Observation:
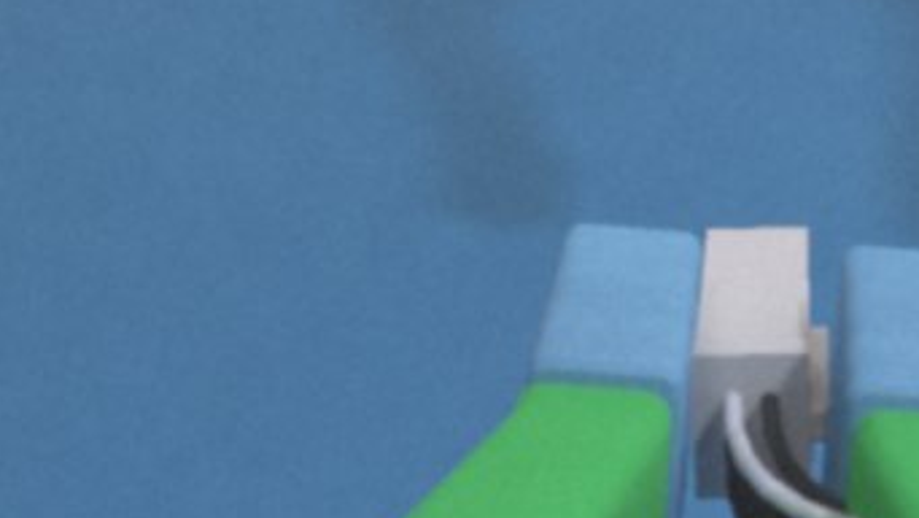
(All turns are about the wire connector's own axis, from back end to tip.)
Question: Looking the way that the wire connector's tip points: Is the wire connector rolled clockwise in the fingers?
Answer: no
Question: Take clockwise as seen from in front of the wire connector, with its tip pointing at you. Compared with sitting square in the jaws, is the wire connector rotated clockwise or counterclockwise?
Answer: clockwise
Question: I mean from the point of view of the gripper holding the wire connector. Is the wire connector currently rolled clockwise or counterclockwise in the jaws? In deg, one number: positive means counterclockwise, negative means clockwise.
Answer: +6
